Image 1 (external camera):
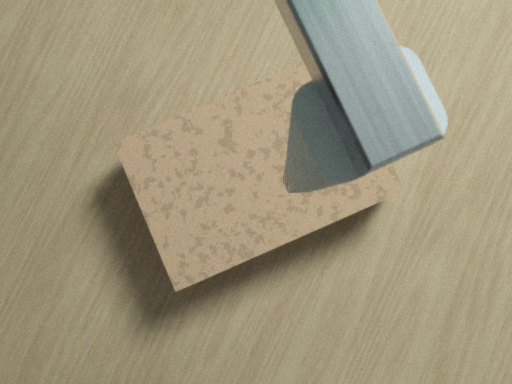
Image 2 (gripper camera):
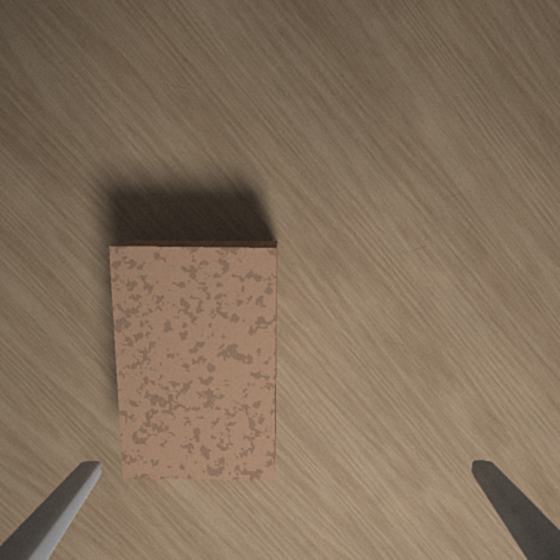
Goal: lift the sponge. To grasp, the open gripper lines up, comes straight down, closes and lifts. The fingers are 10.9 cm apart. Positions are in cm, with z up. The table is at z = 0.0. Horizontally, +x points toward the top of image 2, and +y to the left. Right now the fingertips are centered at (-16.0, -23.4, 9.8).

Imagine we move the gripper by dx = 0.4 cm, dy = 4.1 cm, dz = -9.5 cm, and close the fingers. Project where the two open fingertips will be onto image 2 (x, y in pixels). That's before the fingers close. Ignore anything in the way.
(97, 348) and (312, 347)

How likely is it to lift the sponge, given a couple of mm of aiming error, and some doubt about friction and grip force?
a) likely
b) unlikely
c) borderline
a

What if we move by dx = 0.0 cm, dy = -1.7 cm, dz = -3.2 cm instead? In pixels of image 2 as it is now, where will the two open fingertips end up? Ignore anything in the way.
(184, 414) and (481, 414)
